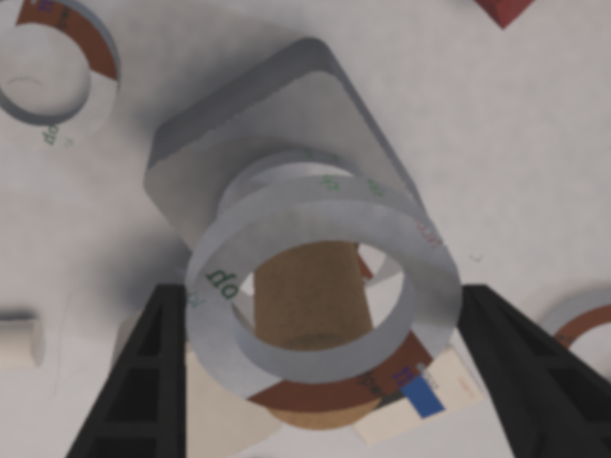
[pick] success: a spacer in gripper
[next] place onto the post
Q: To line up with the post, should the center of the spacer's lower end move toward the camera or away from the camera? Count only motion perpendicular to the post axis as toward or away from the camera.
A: away
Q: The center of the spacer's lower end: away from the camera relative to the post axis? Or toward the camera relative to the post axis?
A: toward
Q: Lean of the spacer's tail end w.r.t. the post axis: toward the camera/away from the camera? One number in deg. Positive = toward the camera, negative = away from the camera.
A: -3.3
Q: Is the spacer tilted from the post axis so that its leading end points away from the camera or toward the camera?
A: toward
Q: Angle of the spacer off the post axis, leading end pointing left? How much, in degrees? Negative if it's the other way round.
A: 4.5
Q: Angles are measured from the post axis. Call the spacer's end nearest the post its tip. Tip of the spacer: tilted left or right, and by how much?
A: Left by 4.5°
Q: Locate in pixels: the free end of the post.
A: (319,383)
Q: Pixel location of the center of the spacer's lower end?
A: (315,286)
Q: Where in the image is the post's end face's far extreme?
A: (326,430)
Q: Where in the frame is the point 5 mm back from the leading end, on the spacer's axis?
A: (320,307)
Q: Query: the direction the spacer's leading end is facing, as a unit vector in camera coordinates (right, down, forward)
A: [-0.01, -0.51, 0.86]
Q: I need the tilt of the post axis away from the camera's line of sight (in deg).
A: 43.1
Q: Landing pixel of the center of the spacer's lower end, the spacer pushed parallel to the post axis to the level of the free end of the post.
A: (311,260)
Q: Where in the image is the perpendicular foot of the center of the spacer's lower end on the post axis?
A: (323,412)
